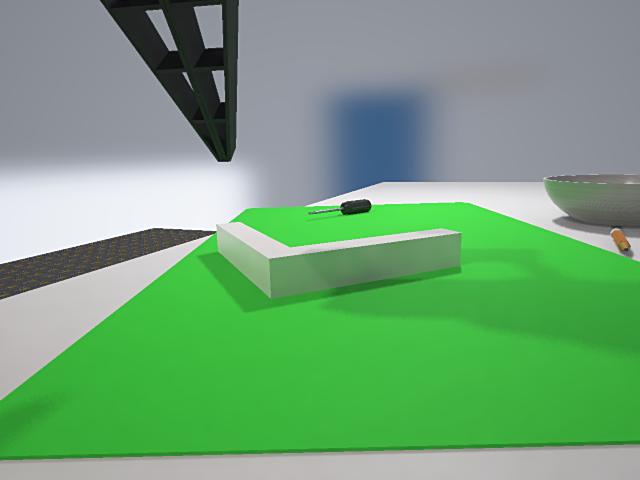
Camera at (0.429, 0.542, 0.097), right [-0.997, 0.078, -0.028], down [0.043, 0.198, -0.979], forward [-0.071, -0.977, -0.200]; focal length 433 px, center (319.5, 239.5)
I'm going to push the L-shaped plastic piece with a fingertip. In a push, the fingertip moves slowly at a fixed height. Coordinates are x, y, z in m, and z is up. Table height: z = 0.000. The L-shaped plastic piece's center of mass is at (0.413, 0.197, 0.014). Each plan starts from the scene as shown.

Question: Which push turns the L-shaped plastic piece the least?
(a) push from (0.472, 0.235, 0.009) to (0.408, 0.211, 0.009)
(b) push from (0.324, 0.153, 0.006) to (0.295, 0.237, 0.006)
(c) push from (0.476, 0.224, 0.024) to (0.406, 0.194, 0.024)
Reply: (c)
